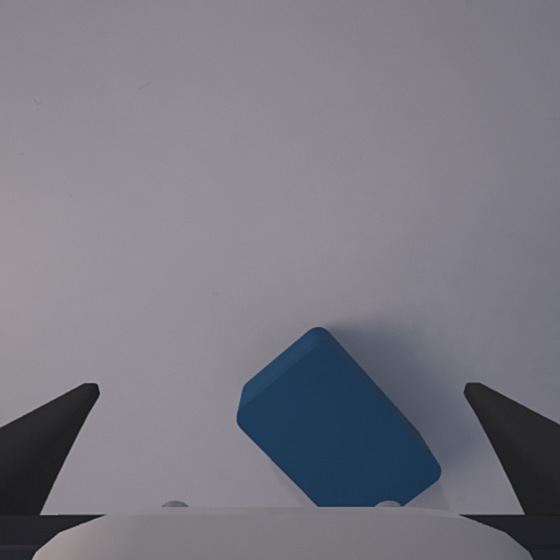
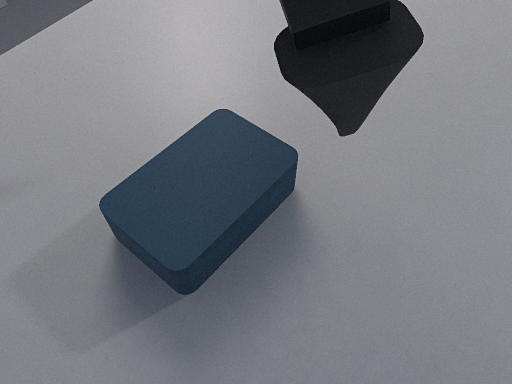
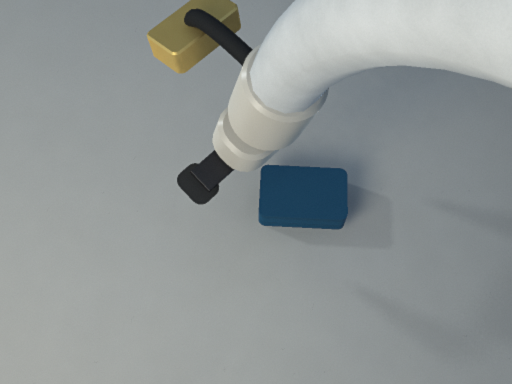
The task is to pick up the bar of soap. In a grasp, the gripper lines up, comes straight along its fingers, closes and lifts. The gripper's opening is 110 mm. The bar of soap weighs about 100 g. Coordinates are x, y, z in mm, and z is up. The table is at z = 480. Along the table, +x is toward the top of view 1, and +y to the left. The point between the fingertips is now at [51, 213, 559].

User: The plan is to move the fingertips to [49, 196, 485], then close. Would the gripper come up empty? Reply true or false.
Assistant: true
